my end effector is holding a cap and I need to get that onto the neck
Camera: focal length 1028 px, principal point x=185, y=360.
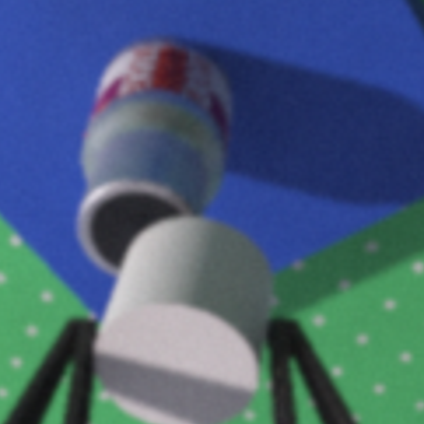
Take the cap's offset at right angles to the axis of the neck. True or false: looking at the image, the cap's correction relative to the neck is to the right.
False
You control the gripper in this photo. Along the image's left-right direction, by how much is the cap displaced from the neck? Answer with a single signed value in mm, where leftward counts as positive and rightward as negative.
-10.9 mm
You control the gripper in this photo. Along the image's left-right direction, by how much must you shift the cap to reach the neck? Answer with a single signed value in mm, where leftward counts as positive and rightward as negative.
+10.9 mm
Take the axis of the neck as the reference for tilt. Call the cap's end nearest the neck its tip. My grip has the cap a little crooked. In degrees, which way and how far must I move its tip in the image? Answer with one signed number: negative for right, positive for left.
5°
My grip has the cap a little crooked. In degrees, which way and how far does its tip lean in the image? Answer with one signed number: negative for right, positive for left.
-5°
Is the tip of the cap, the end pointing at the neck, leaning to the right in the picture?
Yes
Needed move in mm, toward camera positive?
4.0 mm
